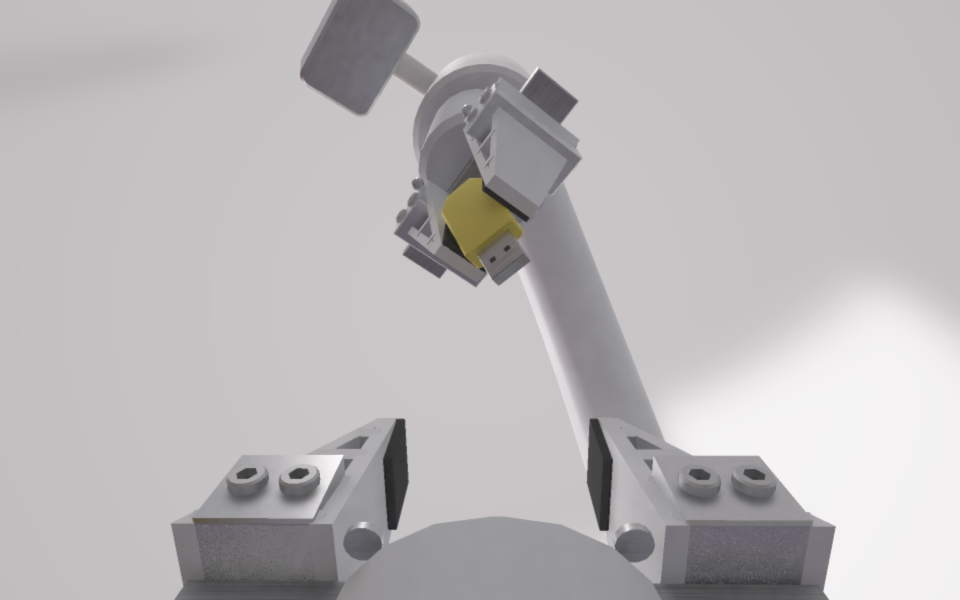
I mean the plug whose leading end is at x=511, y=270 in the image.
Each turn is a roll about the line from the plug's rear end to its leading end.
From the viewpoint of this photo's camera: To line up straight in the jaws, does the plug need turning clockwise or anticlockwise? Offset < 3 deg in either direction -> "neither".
anticlockwise

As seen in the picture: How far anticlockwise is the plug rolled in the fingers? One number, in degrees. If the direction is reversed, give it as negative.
-17

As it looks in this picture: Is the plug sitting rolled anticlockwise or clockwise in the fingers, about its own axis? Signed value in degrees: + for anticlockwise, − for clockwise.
-17
